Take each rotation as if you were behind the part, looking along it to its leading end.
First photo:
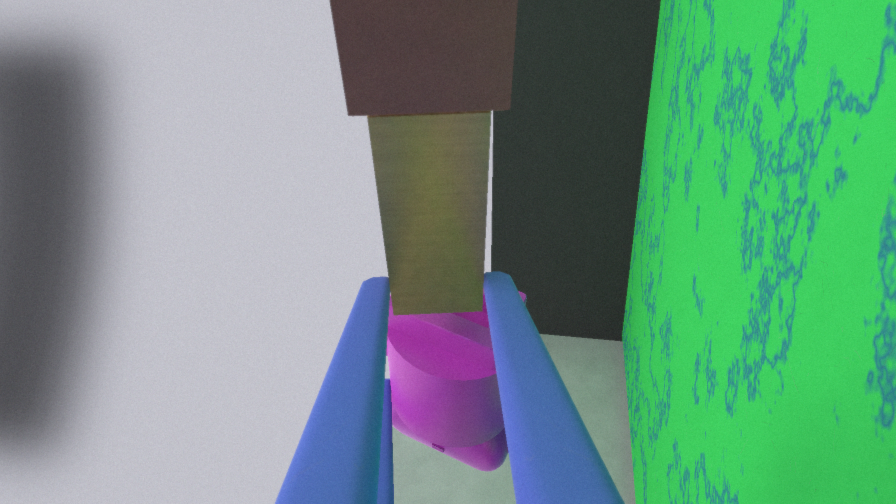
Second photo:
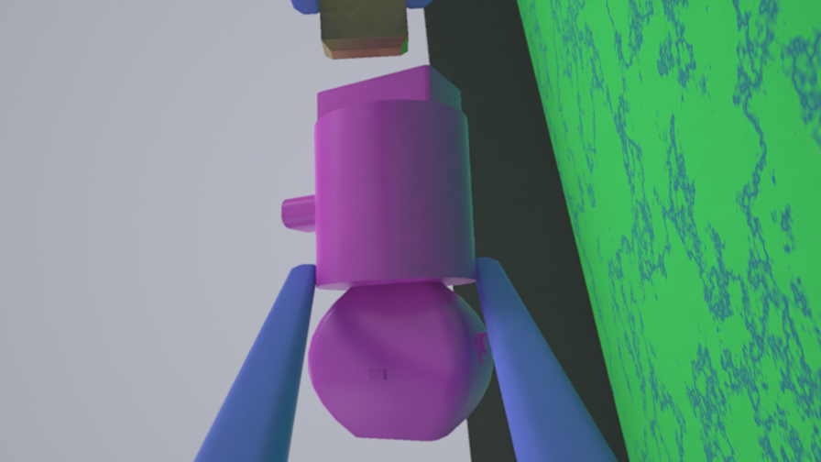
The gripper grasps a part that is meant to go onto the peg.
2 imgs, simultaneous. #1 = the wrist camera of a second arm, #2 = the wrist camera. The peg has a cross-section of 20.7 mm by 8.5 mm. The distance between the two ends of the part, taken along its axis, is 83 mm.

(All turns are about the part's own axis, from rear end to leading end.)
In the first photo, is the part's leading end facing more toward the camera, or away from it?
toward
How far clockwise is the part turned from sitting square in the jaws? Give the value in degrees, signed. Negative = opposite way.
-29
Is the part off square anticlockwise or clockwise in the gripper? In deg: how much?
anticlockwise, 29 degrees
